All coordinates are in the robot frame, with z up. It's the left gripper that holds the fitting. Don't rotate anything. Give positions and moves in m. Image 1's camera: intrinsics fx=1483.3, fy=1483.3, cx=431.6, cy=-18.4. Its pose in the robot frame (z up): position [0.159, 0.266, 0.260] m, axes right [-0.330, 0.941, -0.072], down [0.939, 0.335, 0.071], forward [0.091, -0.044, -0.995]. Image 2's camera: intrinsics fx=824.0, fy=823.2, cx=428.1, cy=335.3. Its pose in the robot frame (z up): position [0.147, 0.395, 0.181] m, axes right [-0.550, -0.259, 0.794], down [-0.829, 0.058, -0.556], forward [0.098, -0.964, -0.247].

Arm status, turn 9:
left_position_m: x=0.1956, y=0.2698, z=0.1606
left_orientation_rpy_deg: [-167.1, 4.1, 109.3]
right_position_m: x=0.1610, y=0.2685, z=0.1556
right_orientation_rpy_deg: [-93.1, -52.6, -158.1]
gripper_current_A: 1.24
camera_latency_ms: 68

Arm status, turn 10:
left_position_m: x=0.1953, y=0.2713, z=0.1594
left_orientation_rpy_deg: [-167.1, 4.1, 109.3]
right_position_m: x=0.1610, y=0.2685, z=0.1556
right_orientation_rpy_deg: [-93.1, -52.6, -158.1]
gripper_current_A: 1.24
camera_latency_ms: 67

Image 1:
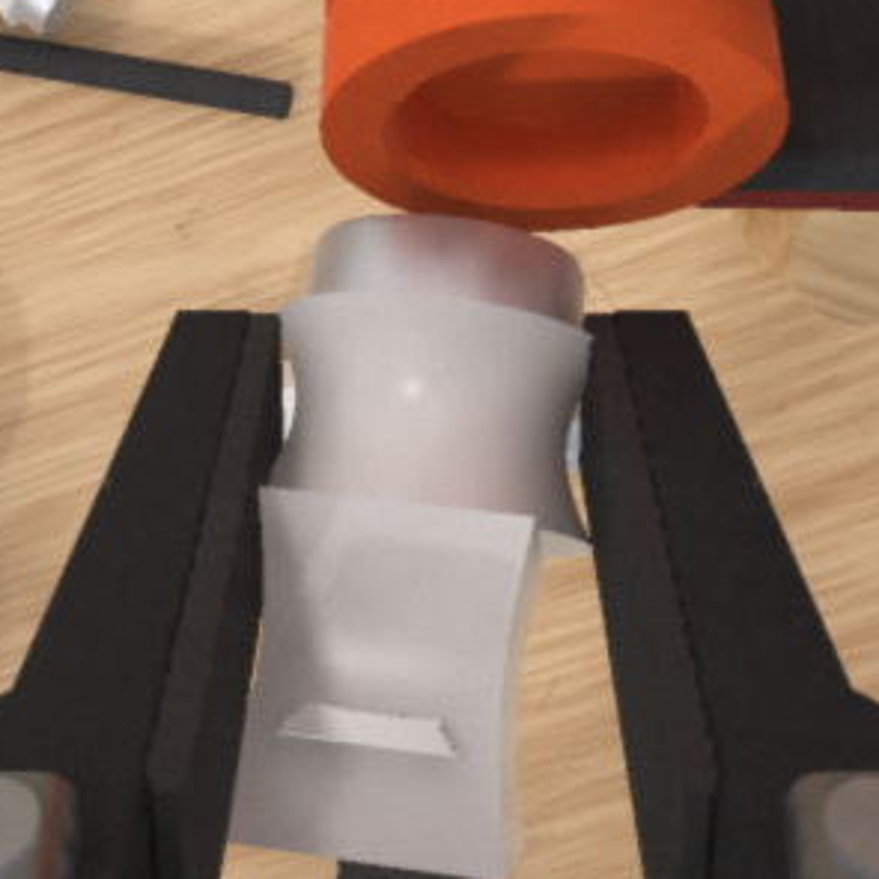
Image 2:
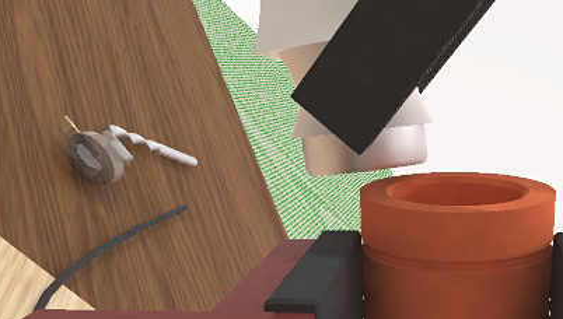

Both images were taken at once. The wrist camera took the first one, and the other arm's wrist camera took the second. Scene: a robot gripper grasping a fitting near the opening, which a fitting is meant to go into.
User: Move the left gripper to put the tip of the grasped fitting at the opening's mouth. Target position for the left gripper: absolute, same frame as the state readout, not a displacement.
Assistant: x=0.1831, y=0.2745, z=0.1697

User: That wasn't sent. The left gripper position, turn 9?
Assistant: x=0.1956, y=0.2698, z=0.1606

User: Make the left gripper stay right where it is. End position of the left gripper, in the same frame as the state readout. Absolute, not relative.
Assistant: x=0.1953, y=0.2713, z=0.1594
